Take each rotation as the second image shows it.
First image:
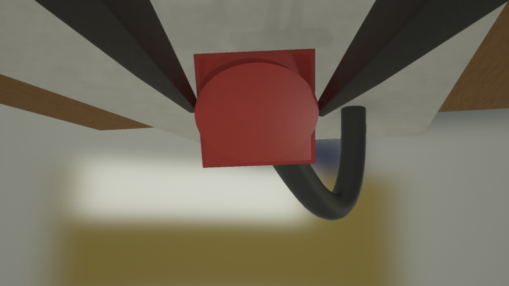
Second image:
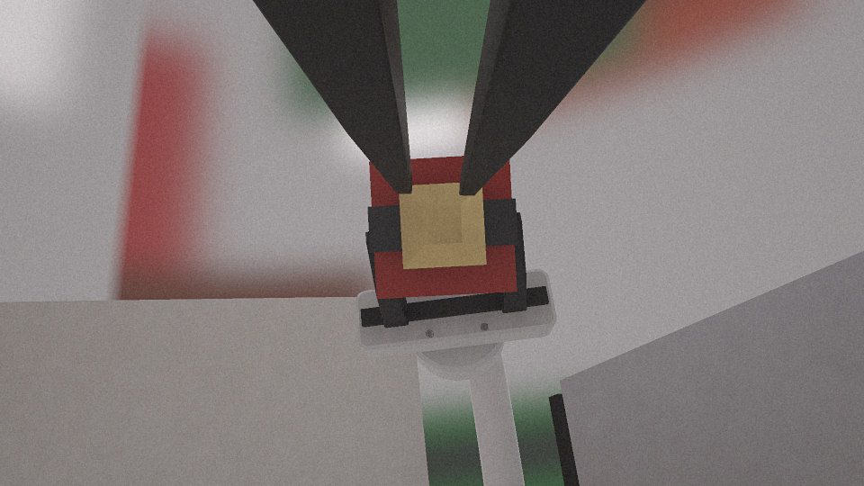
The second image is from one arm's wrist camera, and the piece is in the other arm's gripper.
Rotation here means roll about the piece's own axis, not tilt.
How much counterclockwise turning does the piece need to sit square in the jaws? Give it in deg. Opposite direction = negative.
4

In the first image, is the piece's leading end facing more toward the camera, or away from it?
Away
